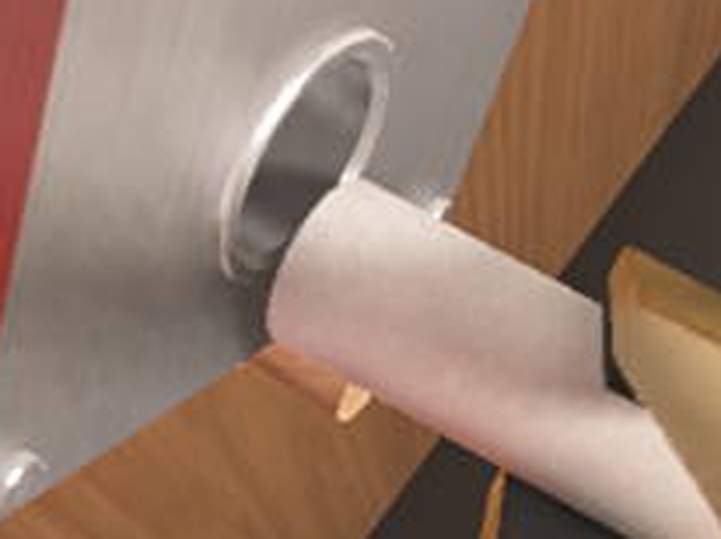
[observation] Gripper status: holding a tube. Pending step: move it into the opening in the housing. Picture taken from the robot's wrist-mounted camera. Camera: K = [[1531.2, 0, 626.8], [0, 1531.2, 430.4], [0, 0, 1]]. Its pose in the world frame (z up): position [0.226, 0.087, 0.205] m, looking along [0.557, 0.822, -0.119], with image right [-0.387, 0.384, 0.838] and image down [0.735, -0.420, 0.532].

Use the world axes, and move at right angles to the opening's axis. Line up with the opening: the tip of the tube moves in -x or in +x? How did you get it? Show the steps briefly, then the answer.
Move down in the image ≈ -8.2 mm, along [0.83, -0.55, 0.00]
Move away from the camera ≈ -8.0 mm, along [0.55, 0.83, 0.00]
x: -8.2 × 0.83 + -8.0 × 0.55 = -11.2 mm
=> -x

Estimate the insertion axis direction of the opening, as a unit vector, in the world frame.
[0.00, 0.00, -1.00]

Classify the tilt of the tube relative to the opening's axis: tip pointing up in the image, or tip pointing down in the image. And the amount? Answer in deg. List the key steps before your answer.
Tip at [322, 261]
30 mm back along its center line: [566, 394]
If it were straight, that would be at [557, 411]
The difference has a component of 19.2 px up in the image
At about 9.63 px/mm, that's 19.2 / 9.63 = 2.0 mm
Its back end leans asin(2.0 / 30) = 4° that way, so its tip points down in the image
=> 4° down

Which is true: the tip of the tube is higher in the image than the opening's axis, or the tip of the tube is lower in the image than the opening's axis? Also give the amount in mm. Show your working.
Tip at [322, 261], opening at [315, 163]
Gap along the axis ≈ 3.3 mm
Pushed straight in, it lands at [297, 246]
Its miss has a component of 79.0 px down in the image
Scale that way ≈ 9.62 px/mm
Offset = 79.0 / 9.62 = 8.2 mm
=> 8.2 mm lower

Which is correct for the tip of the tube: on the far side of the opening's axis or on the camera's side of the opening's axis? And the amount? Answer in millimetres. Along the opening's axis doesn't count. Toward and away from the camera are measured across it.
8.0 mm to the far side

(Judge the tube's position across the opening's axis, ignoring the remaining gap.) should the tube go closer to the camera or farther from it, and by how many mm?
closer to the camera, 8.0 mm

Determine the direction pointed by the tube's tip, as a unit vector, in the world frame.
[0.07, -0.02, -1.00]

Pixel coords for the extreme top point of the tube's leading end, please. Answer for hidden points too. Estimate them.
[366, 181]

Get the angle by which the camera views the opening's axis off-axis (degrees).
68

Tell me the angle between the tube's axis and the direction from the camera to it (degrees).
69

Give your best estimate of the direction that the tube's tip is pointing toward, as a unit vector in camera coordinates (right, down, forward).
[-0.87, -0.47, 0.14]
